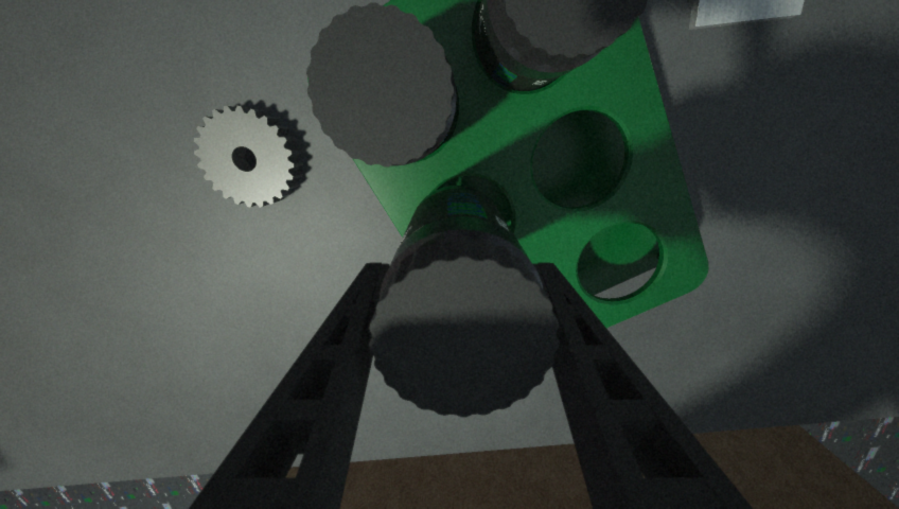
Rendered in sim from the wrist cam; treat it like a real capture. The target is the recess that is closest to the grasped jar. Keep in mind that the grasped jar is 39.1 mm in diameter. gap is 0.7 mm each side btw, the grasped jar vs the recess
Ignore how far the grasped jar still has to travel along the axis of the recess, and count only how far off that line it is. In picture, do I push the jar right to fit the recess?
Yes
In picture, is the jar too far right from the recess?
No
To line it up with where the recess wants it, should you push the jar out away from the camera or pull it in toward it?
Pull in
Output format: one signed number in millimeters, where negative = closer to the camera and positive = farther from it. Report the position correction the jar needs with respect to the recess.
-1
